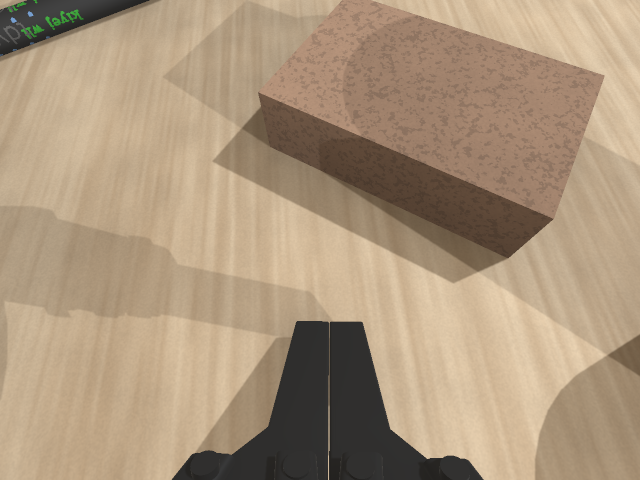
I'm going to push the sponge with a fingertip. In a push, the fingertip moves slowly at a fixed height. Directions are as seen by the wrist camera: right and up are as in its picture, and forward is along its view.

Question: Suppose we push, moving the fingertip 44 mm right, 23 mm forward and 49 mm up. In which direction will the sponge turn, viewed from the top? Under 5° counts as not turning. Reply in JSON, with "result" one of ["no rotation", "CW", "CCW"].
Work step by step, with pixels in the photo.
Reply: The push goes from (329, 334) to (449, 182).
In the photo, it goes mostly up.
The center of mass is at (421, 114). Projected to the push's height, it's at (416, 130).
The push's line passes right of the center of mass.
Pushing up, right of the center of mass, turns it counterclockwise.
Answer: {"result": "CCW"}
